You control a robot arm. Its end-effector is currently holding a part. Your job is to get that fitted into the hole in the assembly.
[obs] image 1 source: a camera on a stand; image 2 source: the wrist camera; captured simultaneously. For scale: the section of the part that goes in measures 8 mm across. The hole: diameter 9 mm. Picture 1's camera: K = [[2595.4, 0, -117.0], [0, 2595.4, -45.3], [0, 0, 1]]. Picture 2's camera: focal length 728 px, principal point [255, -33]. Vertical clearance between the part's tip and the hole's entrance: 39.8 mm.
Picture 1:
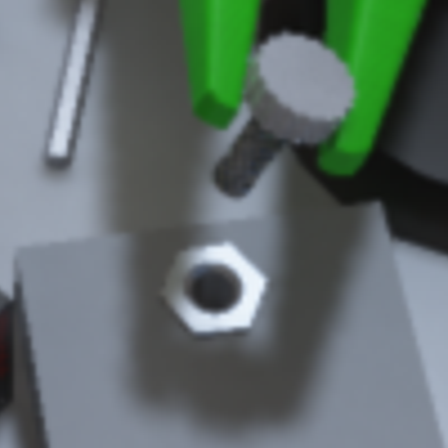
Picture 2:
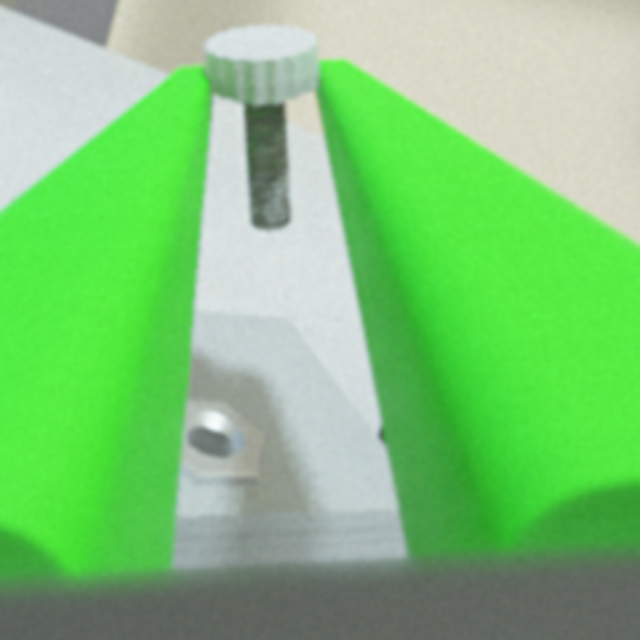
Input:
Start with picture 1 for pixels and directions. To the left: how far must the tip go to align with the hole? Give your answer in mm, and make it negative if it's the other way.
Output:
0.1
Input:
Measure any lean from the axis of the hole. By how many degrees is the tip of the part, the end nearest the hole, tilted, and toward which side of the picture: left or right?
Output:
19° to the left
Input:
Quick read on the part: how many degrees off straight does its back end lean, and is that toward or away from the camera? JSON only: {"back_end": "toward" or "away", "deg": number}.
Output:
{"back_end": "away", "deg": 11}
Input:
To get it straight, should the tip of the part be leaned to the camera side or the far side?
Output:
Lean it 11° to the far side.
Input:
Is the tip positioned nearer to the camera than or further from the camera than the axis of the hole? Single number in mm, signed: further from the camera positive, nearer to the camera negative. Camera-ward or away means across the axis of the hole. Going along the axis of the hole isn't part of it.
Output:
1.5
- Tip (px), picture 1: [230, 182]
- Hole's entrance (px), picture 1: [213, 287]
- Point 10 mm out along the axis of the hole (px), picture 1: [217, 264]
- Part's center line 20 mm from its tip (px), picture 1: [275, 120]
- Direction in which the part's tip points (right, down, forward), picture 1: [-0.32, 0.63, 0.71]
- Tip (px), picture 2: [270, 221]
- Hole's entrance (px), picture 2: [212, 434]
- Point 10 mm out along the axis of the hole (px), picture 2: [226, 379]
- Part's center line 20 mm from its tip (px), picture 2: [264, 115]
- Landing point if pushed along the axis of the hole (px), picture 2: [211, 439]
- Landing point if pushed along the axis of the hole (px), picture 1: [215, 281]
